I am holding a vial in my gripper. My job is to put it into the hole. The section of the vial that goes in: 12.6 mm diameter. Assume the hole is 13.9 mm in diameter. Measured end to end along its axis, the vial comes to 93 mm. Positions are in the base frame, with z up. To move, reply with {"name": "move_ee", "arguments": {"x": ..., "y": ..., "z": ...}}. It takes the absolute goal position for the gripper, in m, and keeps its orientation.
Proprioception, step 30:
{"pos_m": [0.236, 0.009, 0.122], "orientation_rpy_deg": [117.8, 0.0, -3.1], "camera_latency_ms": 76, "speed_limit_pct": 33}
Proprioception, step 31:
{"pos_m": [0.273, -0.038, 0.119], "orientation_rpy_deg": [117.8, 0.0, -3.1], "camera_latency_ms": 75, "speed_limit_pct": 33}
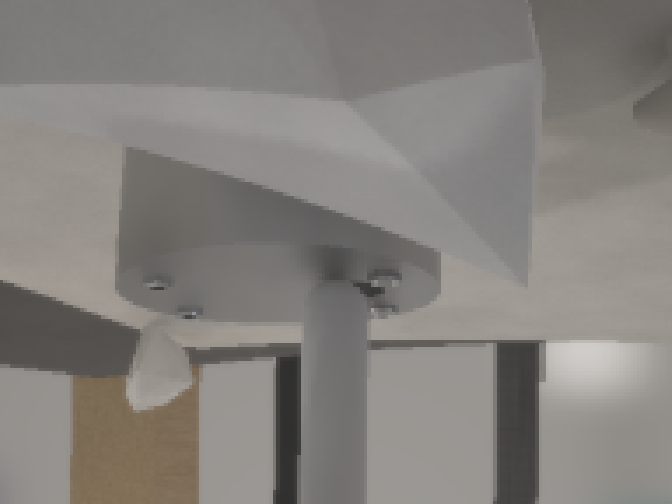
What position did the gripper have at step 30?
[0.236, 0.009, 0.122]
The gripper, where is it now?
[0.273, -0.038, 0.119]
